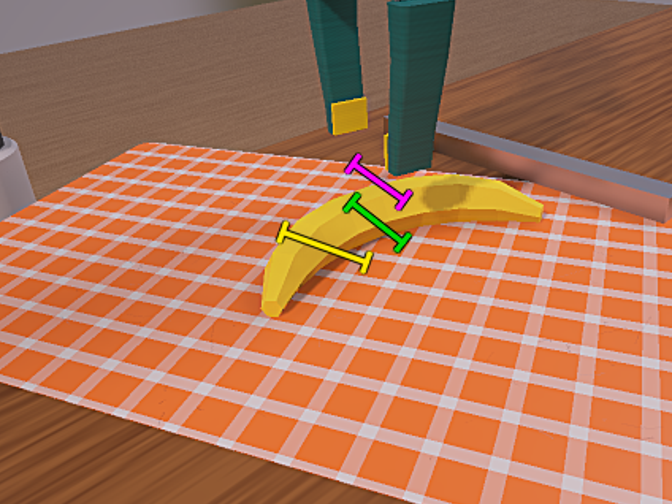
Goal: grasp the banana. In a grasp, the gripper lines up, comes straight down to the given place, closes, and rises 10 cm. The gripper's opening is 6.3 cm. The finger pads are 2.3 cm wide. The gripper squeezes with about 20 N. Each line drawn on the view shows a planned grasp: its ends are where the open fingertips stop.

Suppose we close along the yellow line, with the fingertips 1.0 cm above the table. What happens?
It's held firmly, and lifts cleanly.
